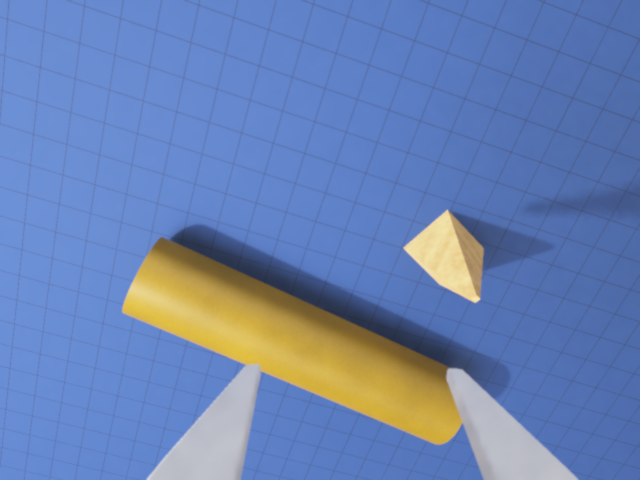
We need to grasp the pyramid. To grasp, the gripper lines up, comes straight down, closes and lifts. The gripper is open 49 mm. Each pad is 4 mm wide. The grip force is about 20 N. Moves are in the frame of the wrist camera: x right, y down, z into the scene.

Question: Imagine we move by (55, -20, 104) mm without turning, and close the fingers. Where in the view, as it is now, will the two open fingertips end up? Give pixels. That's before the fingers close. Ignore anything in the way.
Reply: (400, 269) and (501, 271)

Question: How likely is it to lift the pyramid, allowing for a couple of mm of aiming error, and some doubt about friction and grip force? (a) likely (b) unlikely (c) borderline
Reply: b

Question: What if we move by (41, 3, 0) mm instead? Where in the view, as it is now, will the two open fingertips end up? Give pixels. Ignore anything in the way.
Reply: (418, 382) and (604, 386)

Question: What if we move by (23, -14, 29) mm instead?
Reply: (342, 303) and (493, 306)

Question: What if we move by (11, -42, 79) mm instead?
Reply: (308, 222) and (422, 224)

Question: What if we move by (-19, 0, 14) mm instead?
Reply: (200, 356) and (367, 360)
